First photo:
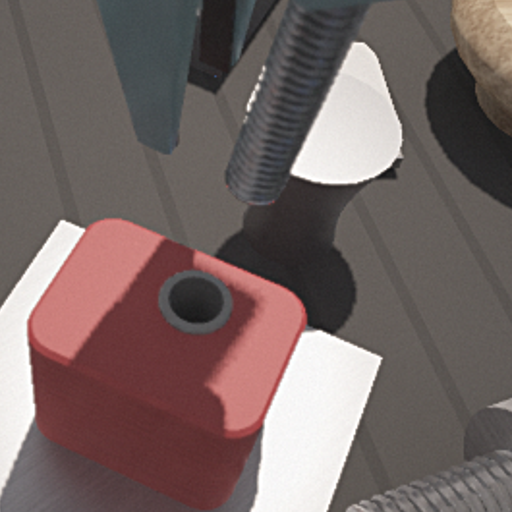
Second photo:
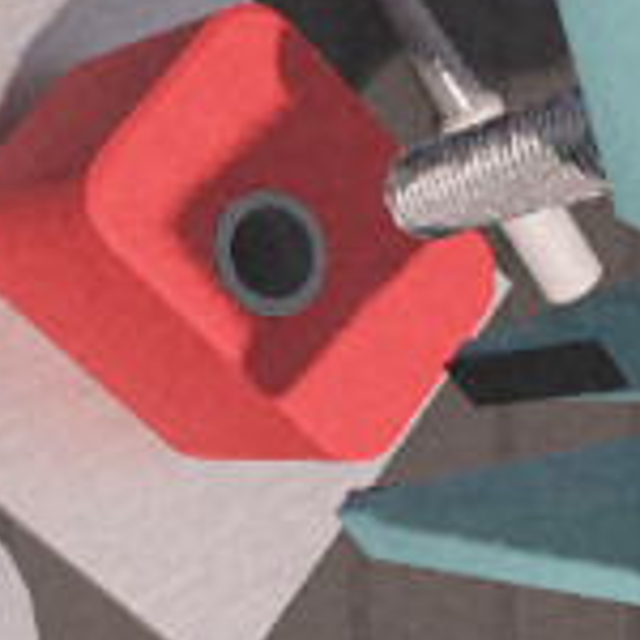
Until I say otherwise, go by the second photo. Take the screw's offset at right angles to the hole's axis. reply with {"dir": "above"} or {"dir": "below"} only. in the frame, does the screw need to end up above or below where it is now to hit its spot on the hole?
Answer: {"dir": "below"}
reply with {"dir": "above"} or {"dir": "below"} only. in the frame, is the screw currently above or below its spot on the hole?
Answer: {"dir": "above"}
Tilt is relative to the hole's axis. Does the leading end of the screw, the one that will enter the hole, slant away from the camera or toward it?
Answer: away
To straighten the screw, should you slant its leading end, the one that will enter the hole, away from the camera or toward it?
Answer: toward
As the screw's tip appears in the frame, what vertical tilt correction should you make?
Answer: Tip tilted up
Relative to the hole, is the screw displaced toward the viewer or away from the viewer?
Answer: Toward the viewer
